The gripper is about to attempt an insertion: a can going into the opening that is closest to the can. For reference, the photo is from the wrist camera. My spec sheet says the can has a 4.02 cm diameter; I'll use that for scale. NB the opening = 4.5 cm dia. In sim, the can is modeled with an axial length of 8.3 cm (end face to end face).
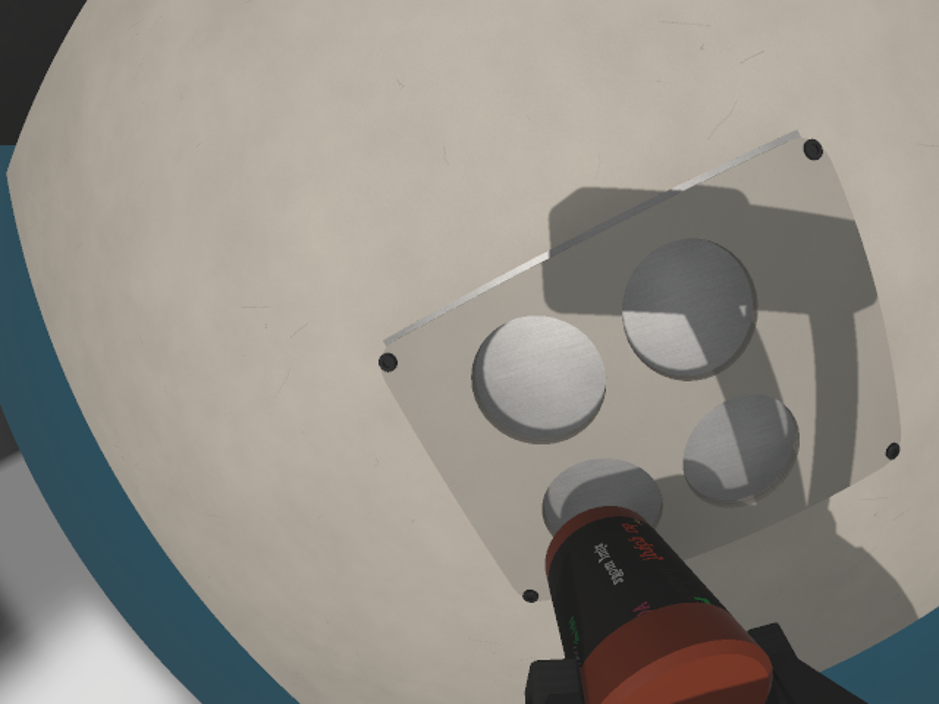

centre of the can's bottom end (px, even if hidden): (601, 556)
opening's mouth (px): (602, 511)
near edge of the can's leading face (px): (599, 510)
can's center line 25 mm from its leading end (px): (619, 591)
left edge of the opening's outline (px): (542, 511)
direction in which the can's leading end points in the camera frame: [0.05, 0.00, 1.00]
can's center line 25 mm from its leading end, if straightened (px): (598, 608)
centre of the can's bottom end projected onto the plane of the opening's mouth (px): (601, 531)

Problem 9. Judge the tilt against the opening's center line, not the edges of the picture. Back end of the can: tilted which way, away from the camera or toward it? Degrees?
Toward the camera, 15°

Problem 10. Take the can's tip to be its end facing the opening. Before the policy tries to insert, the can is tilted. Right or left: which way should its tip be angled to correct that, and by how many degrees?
Right, 14 degrees

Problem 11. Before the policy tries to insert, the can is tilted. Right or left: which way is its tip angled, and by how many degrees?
Left, 14 degrees

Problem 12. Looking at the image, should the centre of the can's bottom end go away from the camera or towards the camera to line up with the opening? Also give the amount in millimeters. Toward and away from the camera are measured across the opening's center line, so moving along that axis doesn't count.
10 mm towards

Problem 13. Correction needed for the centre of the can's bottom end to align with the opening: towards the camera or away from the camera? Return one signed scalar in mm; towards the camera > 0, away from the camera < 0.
10
